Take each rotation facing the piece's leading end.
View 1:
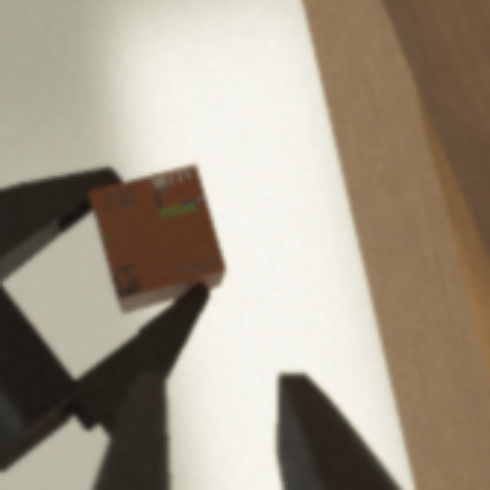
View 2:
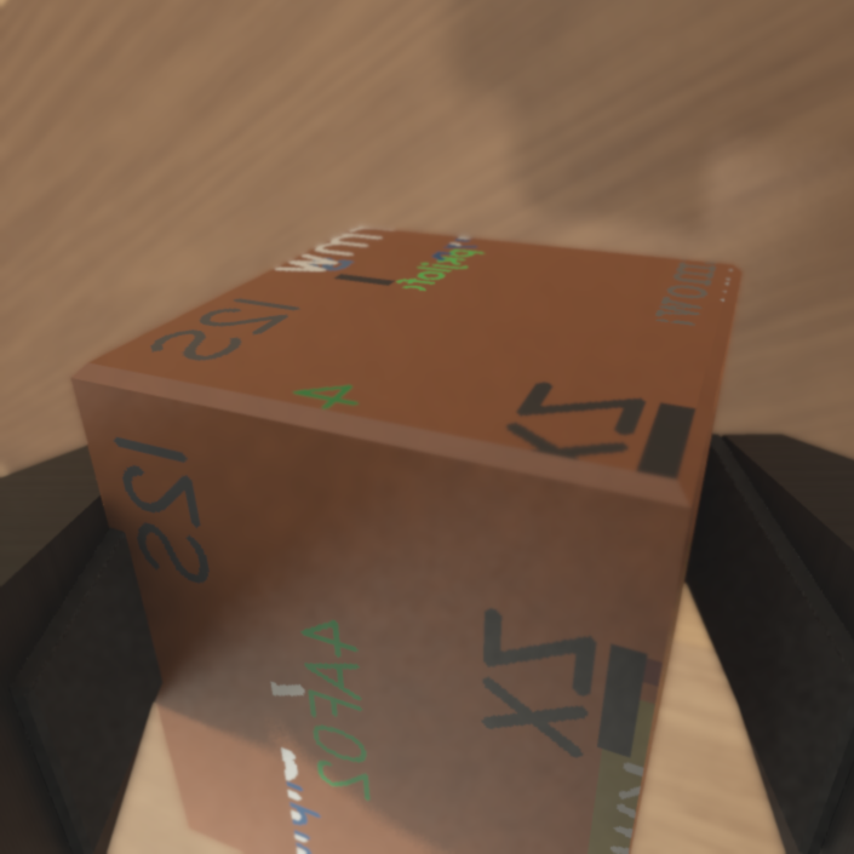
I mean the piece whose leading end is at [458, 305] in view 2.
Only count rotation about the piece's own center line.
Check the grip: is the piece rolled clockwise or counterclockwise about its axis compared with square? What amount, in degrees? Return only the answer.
clockwise, 23°
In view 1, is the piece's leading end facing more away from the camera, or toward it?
toward
